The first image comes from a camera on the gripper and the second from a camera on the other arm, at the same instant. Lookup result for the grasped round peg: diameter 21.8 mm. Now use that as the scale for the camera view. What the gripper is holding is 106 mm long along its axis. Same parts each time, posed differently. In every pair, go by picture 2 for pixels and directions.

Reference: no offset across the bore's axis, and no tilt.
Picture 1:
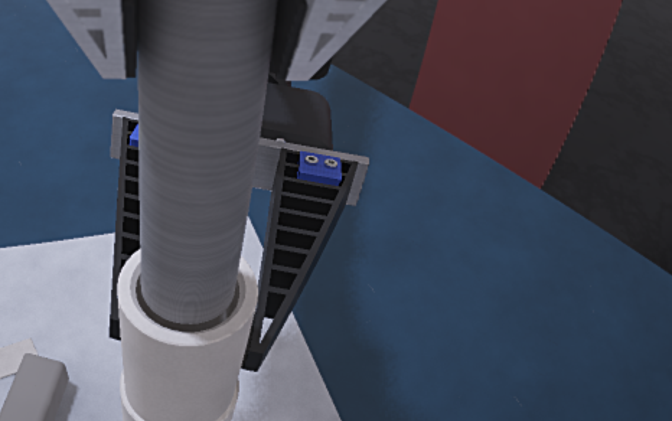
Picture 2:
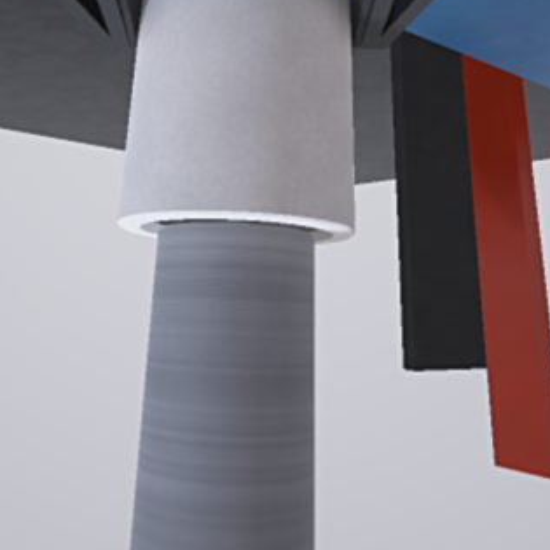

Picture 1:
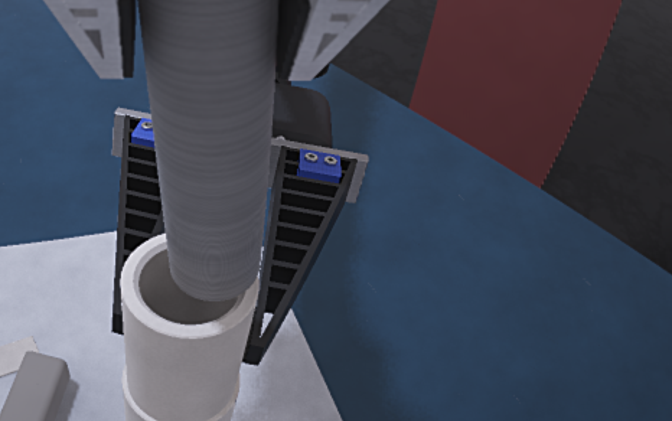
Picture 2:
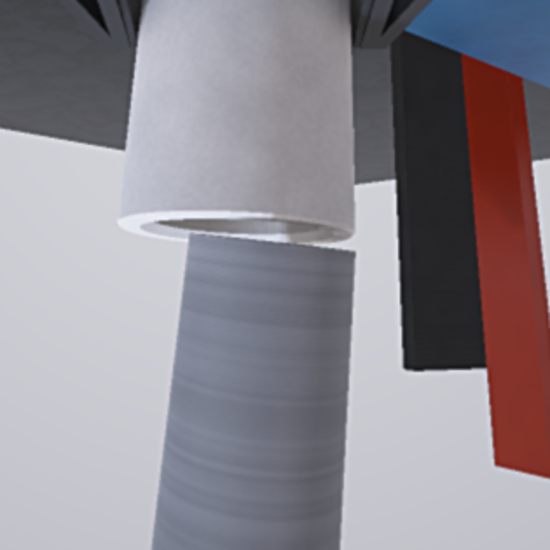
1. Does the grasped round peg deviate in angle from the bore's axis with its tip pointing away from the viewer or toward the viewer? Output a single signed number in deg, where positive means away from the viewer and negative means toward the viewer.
-7
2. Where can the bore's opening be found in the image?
[236, 232]
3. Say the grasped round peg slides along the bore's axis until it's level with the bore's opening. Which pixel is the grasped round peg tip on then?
[272, 229]

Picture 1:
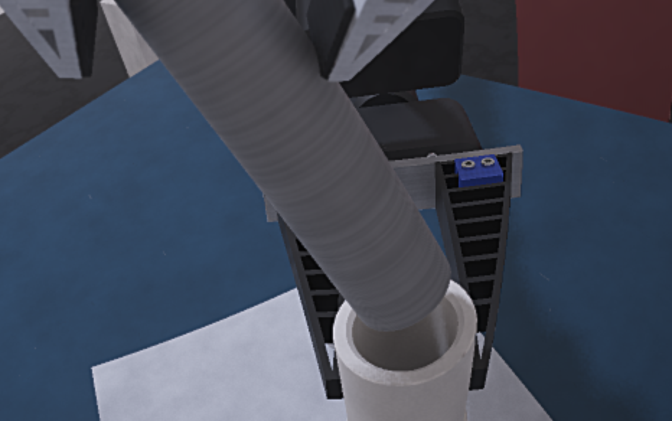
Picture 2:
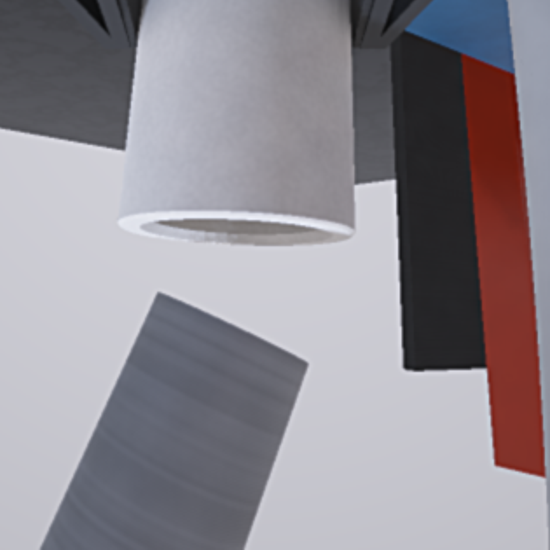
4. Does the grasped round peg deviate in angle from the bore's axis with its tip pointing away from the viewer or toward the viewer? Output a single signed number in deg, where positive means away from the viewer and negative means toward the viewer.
+2
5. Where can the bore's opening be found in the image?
[236, 232]
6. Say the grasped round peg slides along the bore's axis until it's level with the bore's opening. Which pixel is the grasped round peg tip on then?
[236, 232]

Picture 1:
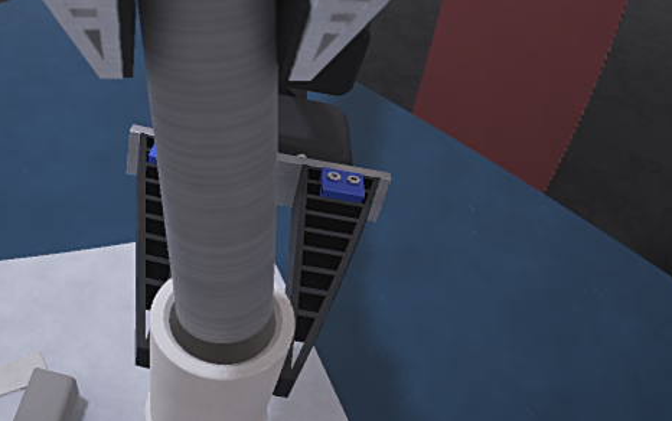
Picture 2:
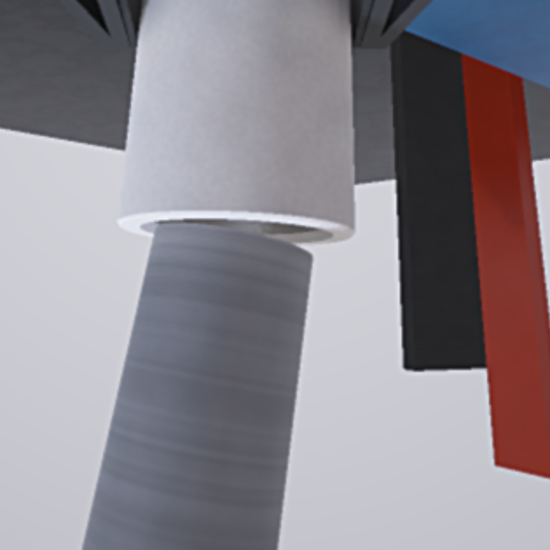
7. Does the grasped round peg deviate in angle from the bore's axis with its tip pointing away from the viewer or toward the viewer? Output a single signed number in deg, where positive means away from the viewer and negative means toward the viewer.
+3
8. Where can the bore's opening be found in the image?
[236, 232]
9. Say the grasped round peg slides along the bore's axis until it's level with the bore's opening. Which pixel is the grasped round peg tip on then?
[234, 230]

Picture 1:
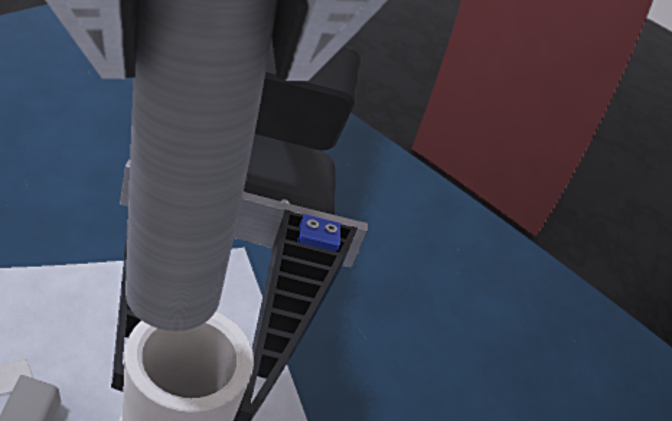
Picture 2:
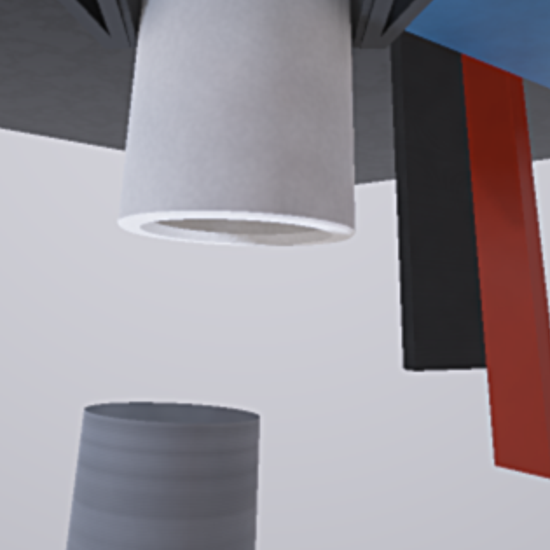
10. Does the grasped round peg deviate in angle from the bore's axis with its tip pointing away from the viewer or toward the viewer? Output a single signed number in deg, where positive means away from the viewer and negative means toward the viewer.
0
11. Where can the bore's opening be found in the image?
[236, 232]
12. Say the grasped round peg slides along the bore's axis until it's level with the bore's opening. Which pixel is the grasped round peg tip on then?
[186, 229]

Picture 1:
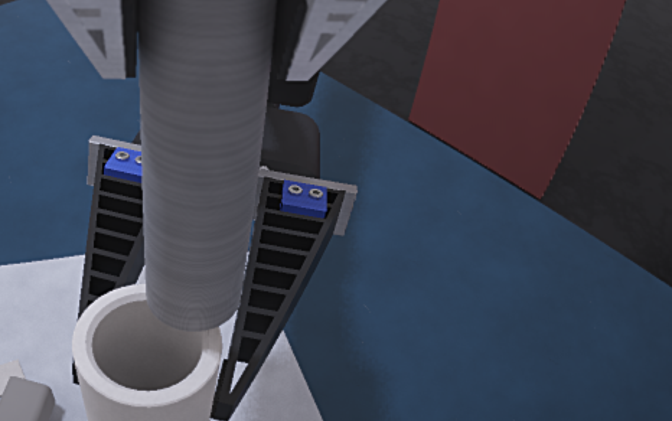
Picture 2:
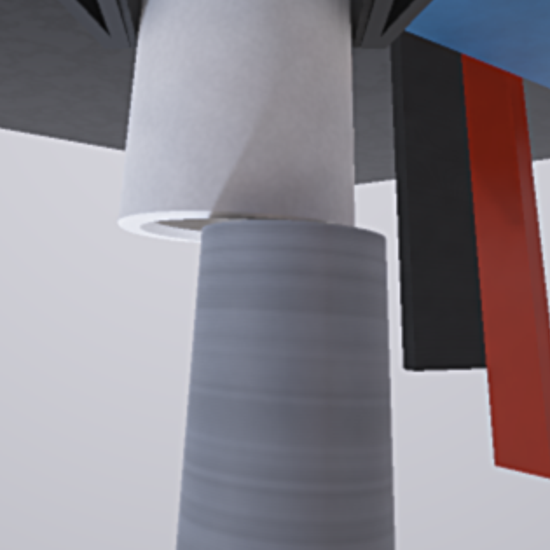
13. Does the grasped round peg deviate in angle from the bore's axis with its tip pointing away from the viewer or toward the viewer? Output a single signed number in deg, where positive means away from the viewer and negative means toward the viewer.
+1
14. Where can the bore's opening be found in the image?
[236, 232]
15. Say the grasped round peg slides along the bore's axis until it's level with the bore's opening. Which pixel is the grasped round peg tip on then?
[293, 220]
